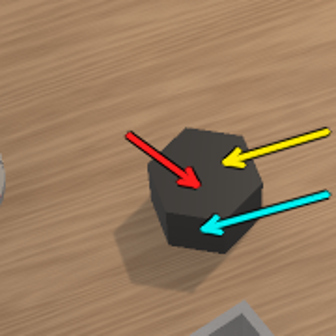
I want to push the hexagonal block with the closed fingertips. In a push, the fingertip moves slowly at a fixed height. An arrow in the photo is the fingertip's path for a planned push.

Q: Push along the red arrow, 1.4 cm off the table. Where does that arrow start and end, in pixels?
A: From (129, 135) to (196, 184)

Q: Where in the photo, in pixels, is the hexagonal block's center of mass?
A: (205, 191)

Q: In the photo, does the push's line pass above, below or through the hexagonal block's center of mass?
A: Through it

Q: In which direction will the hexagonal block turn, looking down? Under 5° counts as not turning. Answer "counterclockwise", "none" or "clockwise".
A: none
